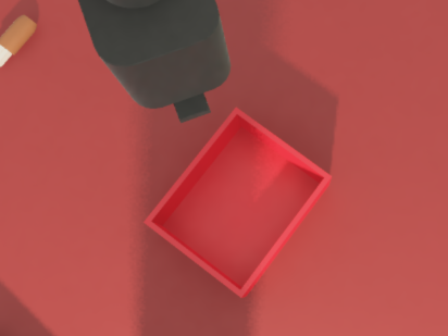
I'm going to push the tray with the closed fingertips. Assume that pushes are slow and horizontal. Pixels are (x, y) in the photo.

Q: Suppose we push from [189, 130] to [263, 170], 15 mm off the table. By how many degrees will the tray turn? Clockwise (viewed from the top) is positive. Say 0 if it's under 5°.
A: 31
